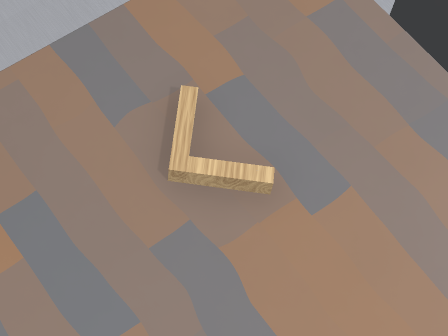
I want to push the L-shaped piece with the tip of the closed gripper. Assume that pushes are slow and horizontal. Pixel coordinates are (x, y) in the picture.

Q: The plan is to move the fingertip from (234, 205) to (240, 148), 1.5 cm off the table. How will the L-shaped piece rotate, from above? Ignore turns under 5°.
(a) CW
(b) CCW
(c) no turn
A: b
